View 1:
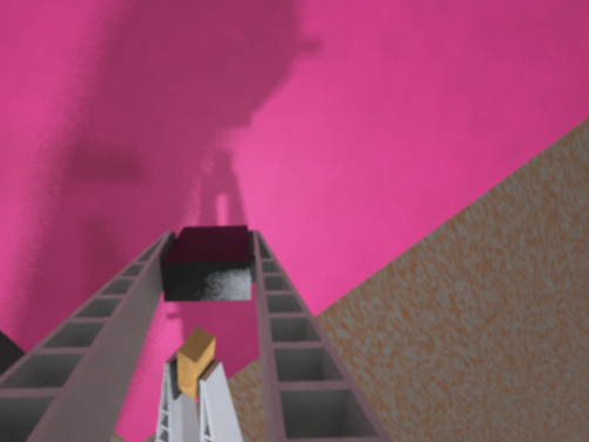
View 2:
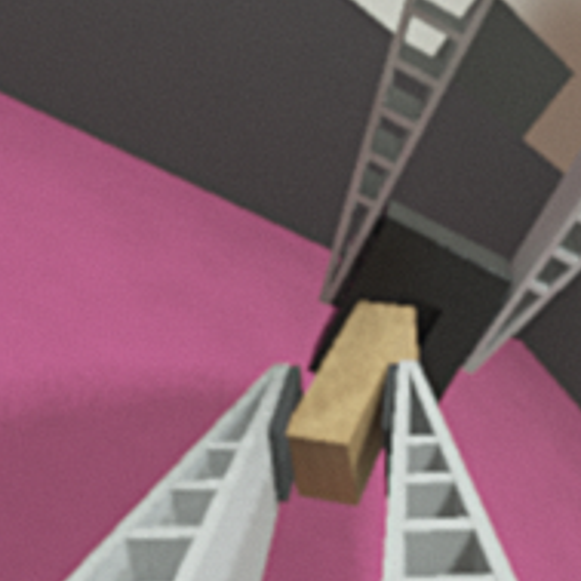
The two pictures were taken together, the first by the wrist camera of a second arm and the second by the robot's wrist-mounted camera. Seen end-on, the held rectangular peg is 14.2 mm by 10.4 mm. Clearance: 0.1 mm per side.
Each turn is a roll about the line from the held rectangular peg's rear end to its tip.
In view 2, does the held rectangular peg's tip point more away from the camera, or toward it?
away
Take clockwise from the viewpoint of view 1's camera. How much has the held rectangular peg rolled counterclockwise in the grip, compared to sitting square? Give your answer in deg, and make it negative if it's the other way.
-2.0
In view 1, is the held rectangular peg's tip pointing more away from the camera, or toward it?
toward
